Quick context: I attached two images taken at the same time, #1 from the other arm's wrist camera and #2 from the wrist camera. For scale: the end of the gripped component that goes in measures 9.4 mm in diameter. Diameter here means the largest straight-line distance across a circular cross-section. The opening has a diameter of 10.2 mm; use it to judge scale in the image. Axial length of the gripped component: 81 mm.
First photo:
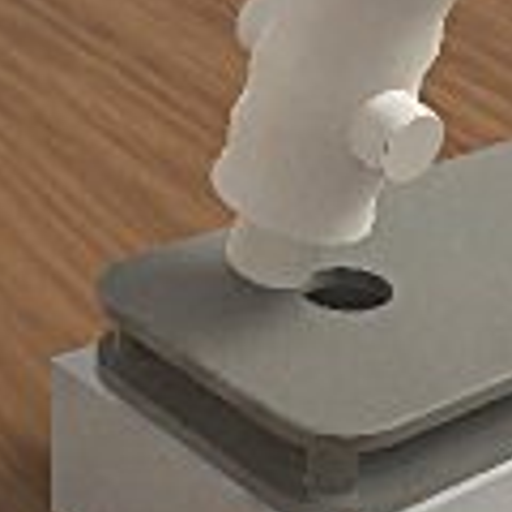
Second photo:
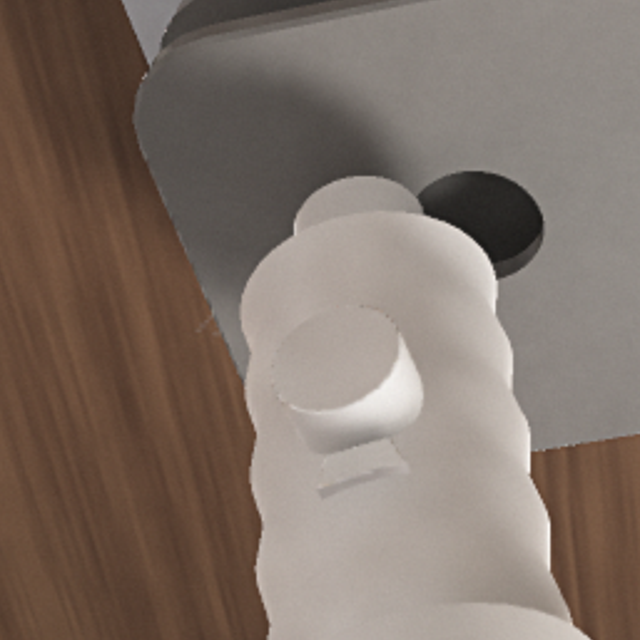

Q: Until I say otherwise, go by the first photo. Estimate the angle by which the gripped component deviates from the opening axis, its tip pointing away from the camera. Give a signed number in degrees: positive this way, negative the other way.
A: +2
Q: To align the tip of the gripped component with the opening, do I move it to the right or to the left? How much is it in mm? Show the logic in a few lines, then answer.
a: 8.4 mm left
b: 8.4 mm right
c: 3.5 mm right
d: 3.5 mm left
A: Tip at (267, 265), opening at (345, 289)
Gap along the axis ≈ 3.1 mm
Pushed straight in, it lands at (266, 291)
Its miss has a component of 79.2 px to the left
Scale that way ≈ 9.38 px/mm
Offset = 79.2 / 9.38 = 8.4 mm
=> b
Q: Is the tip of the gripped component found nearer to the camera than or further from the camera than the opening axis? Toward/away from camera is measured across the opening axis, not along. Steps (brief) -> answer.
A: The first photo: tip at (267, 265), opening at (345, 289)
The second photo: tip at (358, 221), opening at (476, 227)
Let g be the gap along the axis, d the offset away from the first photo's camera, and s the offset to the right in the first photo
s ≈ -8.4 mm
In the first photo it looks 1.9 mm out along the axis: 0.89 g + 0.45 d + 0.01 s = 1.9
In the second photo it looks 0.5 mm out along the axis: 0.59 g - 0.75 d + 0.3 s = 0.5
Solving: g = 3.1 mm, d = -1.6 mm
=> nearer
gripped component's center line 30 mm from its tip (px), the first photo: (360, 9)
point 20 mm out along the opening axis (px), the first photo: (358, 114)
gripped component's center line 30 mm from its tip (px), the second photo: (408, 571)
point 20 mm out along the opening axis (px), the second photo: (454, 408)
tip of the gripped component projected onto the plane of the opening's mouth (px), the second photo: (364, 197)
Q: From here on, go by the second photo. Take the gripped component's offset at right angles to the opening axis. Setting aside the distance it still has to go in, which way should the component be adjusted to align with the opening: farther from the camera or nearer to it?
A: Farther
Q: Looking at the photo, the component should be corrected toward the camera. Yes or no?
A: No
